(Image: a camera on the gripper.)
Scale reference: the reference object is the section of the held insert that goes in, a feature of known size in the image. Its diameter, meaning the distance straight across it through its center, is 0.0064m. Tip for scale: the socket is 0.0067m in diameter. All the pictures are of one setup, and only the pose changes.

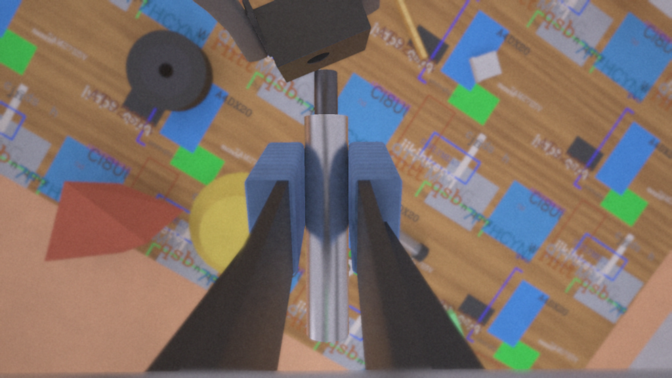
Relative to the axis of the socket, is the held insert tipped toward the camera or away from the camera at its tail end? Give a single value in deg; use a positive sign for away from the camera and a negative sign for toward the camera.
-2
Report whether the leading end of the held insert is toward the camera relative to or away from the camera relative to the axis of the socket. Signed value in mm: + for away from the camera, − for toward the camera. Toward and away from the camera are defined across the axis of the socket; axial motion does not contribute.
-5.7
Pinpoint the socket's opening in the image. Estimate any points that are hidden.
(318, 58)

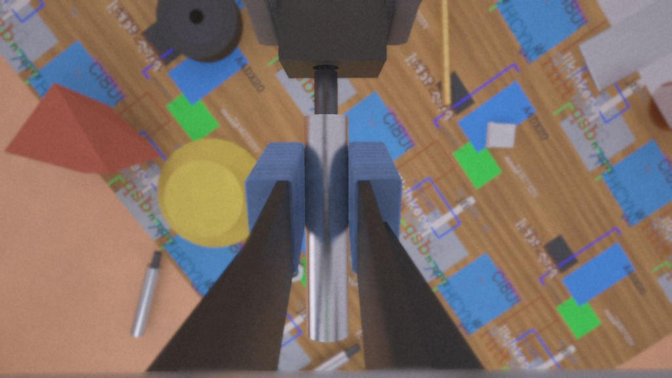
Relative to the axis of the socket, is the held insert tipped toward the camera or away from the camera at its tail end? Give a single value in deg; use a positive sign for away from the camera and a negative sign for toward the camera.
0
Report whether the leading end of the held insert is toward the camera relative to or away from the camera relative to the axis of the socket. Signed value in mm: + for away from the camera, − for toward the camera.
0.0
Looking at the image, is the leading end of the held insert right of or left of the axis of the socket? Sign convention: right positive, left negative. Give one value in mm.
0.0
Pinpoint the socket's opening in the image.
(325, 68)

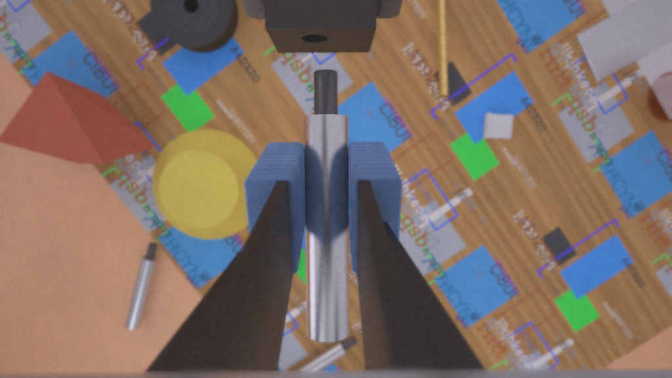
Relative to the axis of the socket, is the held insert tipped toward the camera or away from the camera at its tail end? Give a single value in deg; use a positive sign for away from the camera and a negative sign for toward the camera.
0
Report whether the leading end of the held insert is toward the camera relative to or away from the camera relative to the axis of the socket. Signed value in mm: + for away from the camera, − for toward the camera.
1.9
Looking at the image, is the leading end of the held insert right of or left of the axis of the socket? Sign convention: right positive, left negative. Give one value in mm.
2.8
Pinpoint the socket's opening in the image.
(314, 39)

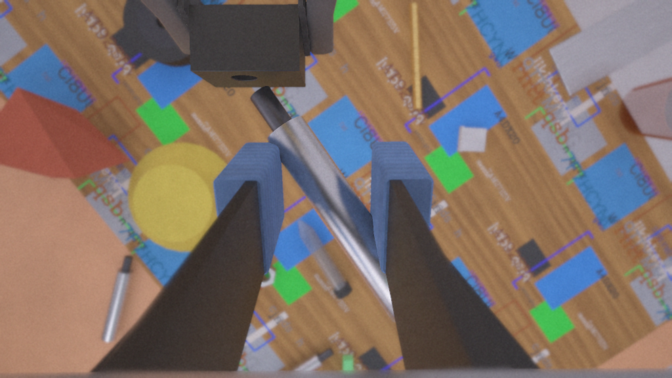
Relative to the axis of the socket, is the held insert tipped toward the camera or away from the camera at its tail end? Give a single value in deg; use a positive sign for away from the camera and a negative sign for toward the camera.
-11
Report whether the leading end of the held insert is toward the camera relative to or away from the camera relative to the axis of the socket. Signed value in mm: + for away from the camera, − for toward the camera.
1.5
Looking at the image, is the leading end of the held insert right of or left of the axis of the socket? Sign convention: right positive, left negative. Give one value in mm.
3.9
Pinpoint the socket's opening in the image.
(244, 78)

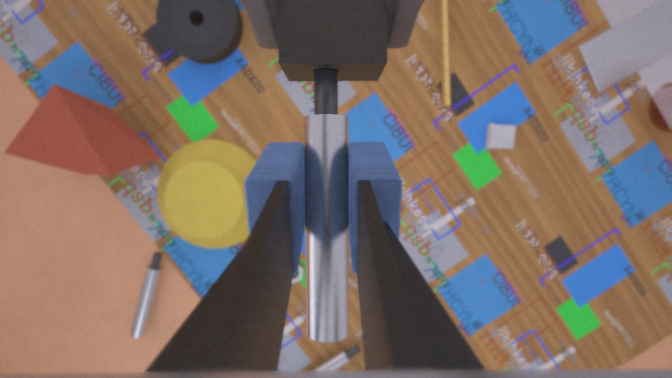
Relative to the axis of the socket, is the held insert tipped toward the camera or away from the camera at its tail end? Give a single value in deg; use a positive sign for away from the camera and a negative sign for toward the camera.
0
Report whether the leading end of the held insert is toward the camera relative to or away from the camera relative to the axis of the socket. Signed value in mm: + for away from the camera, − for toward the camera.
0.0
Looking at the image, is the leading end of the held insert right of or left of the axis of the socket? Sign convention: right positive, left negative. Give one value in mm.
0.0
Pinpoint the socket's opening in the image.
(325, 71)

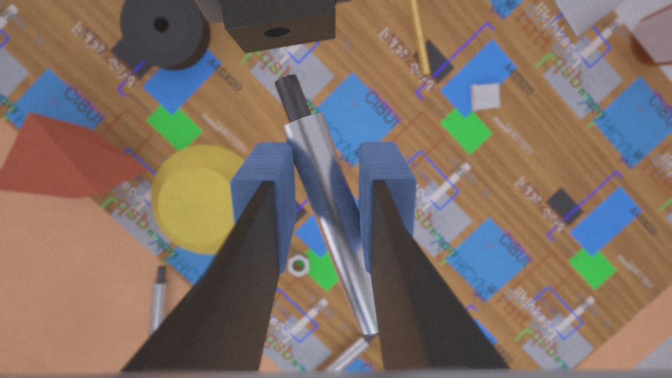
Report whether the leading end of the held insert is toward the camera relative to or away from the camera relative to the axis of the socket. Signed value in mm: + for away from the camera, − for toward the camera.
2.6
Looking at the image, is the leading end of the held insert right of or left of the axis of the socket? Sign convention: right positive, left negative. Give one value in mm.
0.1
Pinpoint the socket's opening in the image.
(277, 33)

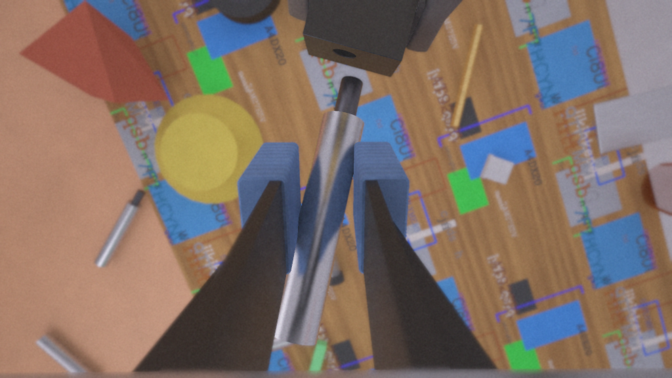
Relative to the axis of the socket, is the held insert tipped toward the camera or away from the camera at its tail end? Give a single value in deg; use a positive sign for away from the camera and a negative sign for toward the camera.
-14
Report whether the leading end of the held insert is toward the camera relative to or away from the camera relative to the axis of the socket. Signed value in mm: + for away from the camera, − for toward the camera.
1.5
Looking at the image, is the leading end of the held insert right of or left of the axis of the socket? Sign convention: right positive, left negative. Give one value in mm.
4.1
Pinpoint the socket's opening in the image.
(344, 53)

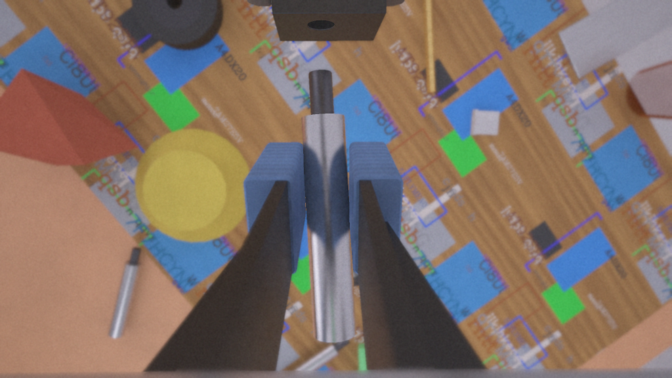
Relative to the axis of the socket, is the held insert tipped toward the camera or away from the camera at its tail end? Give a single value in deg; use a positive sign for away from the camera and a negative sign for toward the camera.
-1
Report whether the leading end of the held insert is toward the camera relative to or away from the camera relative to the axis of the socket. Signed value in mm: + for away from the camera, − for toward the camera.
5.7
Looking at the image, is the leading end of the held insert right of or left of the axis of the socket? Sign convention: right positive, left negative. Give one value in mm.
-0.5
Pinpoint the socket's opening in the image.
(321, 25)
